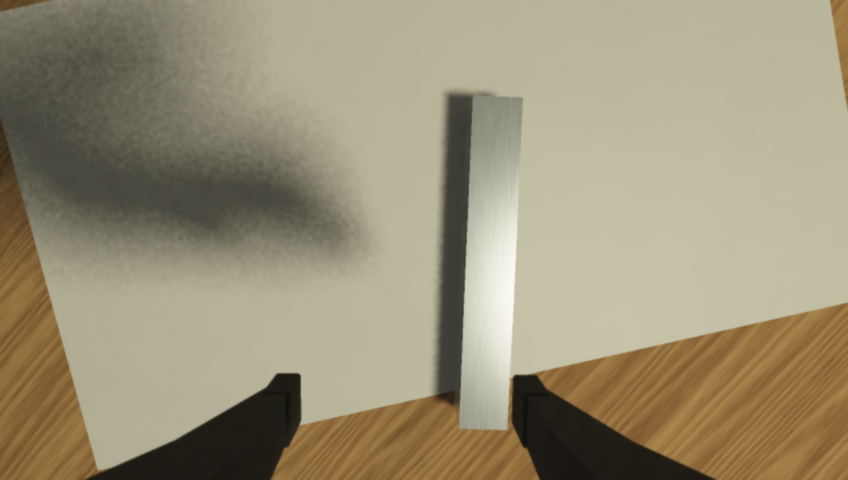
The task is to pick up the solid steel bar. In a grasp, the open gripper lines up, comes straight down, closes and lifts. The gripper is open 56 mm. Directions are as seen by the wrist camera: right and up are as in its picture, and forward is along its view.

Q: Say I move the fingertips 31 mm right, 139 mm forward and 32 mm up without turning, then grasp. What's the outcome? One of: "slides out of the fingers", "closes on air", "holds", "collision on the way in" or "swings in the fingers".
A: holds

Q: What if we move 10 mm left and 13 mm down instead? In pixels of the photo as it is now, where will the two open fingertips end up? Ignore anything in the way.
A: (262, 445) and (472, 446)

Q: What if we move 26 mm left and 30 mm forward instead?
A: (240, 372) and (417, 373)
